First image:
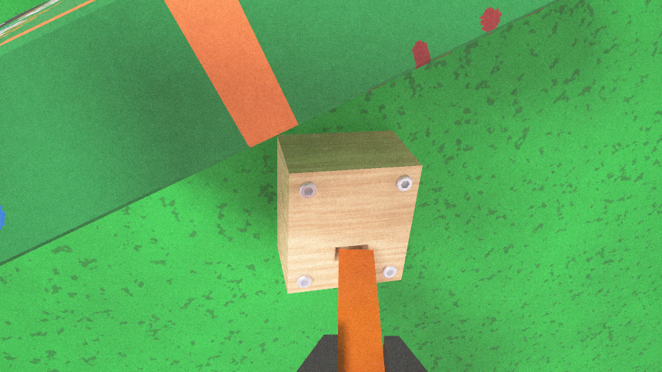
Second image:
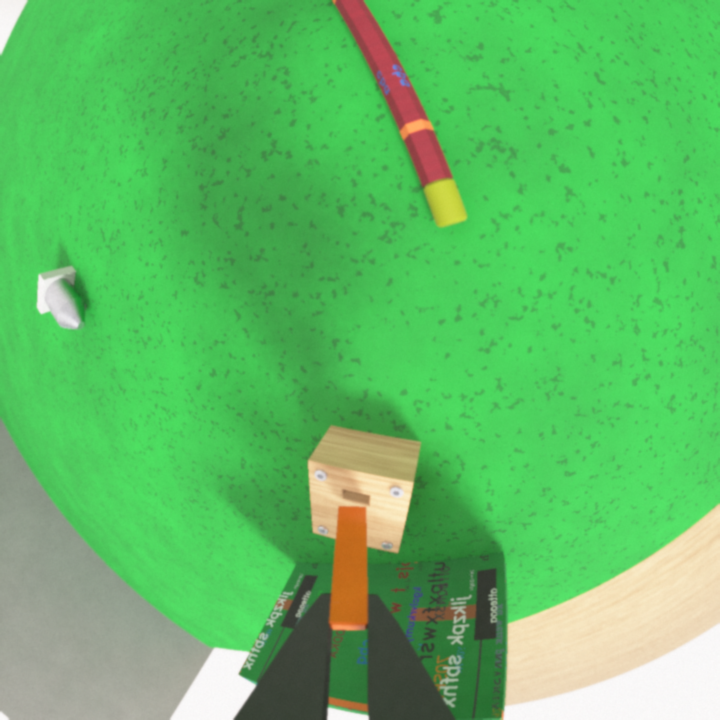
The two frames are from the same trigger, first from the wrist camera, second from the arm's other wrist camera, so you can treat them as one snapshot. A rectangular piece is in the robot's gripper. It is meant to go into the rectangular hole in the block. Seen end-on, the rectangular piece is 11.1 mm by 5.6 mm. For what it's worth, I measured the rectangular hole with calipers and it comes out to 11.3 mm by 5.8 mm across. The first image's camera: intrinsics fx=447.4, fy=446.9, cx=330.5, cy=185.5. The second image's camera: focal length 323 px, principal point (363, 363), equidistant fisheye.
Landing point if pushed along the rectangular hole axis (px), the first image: (352, 246)

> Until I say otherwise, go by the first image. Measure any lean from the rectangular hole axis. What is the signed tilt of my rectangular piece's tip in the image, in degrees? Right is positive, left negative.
14°

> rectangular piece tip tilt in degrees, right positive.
14
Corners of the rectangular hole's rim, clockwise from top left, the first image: (336, 248), (368, 245), (367, 258), (335, 262)
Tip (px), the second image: (352, 509)
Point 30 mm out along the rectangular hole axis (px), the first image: (380, 322)
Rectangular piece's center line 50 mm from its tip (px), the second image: (348, 624)

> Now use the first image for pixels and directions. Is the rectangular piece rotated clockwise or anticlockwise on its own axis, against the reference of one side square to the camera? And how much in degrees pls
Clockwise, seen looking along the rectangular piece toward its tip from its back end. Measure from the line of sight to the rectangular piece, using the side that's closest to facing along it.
Clockwise, 4°
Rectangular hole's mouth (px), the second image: (355, 497)
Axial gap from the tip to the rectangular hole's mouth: 4 mm

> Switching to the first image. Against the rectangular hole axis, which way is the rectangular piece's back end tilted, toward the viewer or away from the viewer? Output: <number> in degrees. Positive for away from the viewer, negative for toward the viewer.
-5

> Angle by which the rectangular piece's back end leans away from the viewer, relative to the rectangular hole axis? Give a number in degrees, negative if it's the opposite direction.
-5
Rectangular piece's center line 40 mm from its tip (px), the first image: (359, 359)
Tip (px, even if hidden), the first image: (355, 254)

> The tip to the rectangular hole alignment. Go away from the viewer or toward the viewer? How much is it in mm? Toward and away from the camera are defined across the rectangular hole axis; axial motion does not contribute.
Away, 3 mm
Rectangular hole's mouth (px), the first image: (351, 253)
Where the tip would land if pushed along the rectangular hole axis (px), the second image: (355, 502)
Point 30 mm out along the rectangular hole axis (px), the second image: (331, 555)
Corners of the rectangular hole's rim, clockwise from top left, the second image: (342, 489), (369, 495), (368, 505), (341, 499)
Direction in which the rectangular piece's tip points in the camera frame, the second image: [0.00, -0.38, 0.93]
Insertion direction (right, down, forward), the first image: [-0.23, -0.51, 0.83]
